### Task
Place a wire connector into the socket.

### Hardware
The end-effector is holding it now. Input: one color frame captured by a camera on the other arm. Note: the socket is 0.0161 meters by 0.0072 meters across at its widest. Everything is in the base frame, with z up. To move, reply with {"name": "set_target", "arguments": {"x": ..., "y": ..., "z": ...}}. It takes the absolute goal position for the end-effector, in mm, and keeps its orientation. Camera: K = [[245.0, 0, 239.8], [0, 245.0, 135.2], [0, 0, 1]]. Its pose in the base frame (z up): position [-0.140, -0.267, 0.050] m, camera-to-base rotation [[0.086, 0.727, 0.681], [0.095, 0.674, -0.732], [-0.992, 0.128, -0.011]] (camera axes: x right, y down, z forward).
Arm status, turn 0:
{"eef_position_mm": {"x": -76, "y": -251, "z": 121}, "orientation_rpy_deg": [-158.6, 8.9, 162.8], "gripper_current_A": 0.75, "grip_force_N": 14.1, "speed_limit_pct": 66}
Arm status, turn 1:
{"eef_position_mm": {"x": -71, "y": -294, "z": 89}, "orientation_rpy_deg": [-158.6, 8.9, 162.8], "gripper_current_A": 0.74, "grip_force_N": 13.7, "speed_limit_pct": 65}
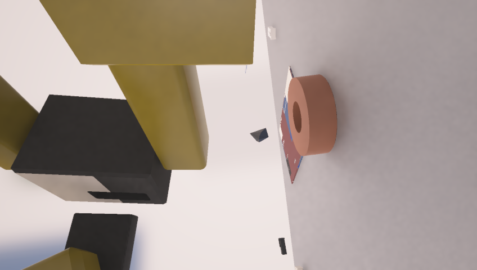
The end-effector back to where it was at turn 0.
{"name": "set_target", "arguments": {"x": -76, "y": -251, "z": 121}}
